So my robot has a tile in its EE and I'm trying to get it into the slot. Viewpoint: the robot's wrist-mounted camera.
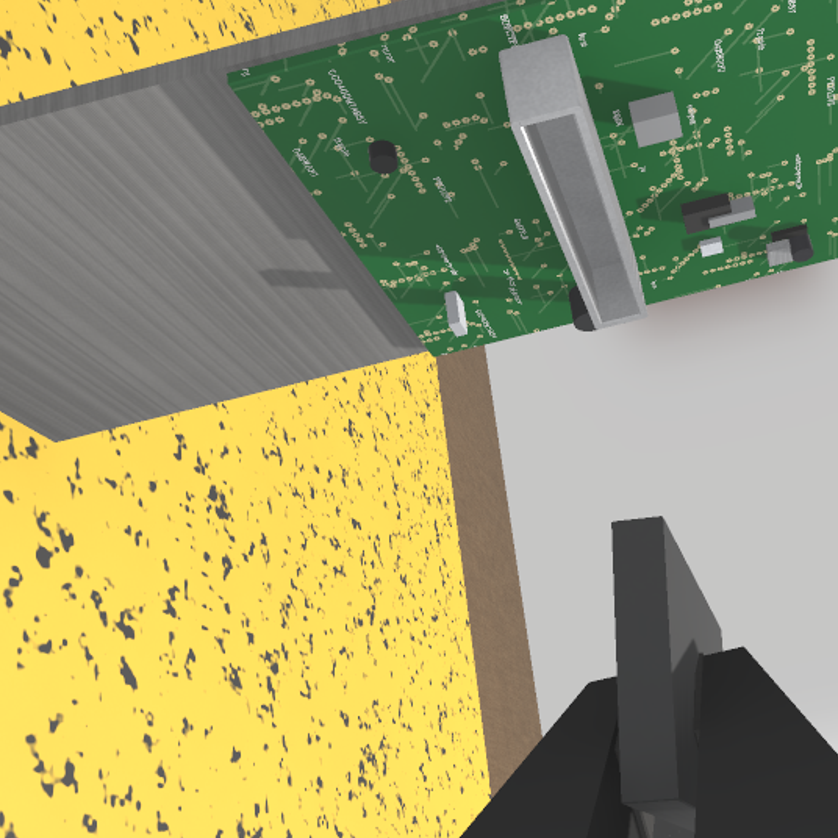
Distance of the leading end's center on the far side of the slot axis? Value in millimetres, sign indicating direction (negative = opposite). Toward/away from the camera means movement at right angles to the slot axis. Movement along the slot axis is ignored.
-6.1
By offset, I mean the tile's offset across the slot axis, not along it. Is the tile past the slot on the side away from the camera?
No
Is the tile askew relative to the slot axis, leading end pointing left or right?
Right
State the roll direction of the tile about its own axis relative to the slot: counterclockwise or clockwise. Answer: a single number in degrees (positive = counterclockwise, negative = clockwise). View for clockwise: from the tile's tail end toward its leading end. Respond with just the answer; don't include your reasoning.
1.5
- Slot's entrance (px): (589, 235)
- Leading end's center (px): (675, 583)
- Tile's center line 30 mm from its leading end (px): (687, 783)
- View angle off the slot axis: 53.8°
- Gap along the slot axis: 71.1 mm
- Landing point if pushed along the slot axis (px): (599, 212)
